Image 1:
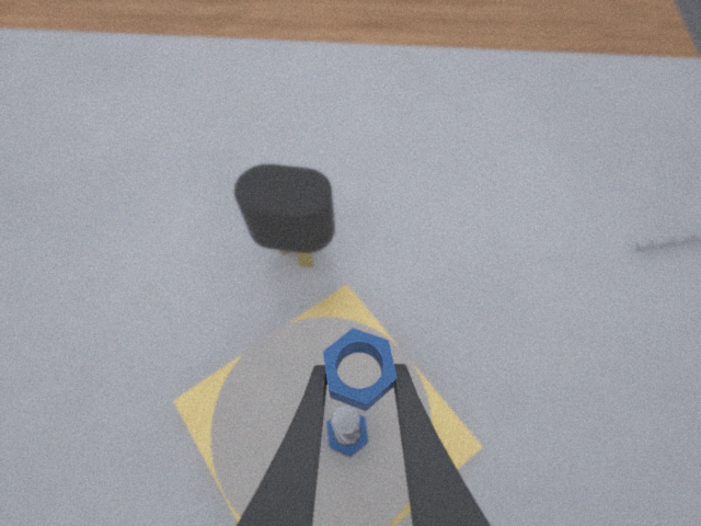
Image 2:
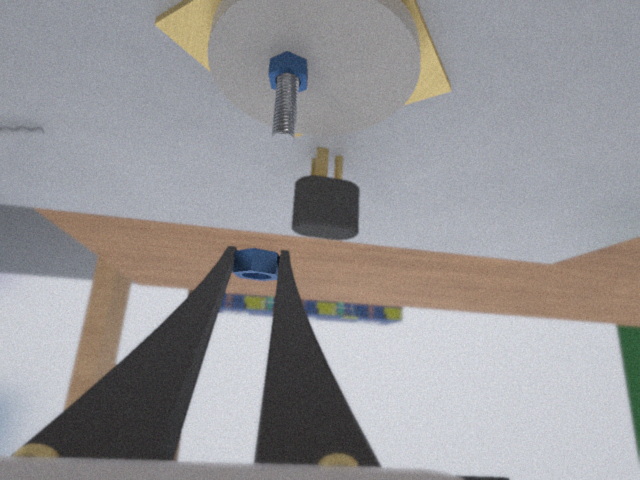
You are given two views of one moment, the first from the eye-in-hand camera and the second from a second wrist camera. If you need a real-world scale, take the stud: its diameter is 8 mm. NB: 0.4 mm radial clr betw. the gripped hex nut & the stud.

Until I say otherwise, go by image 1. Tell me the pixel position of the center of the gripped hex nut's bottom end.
[359, 374]
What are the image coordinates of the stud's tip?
[345, 418]
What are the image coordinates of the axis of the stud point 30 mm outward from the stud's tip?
[340, 393]
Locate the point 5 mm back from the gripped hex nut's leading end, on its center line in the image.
[359, 367]
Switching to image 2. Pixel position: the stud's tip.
[282, 139]
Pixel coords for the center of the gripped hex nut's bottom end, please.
[259, 254]
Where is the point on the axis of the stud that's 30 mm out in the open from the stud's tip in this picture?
[274, 225]
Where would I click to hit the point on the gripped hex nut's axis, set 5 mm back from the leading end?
[257, 270]
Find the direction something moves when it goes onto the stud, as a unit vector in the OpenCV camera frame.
[0.05, -0.95, 0.30]
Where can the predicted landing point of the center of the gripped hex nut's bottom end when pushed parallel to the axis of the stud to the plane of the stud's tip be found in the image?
[270, 141]
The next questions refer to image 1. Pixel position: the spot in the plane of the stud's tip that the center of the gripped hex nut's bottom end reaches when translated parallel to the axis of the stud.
[359, 411]
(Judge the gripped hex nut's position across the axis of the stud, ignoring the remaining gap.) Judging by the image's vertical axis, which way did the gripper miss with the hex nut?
Up
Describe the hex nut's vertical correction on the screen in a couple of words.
Move it down
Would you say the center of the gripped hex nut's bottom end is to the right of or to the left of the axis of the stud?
right
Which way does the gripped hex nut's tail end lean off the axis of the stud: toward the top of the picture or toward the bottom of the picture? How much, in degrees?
0°
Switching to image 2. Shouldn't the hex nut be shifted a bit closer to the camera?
Yes
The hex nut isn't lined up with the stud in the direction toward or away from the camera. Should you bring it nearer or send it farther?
Nearer
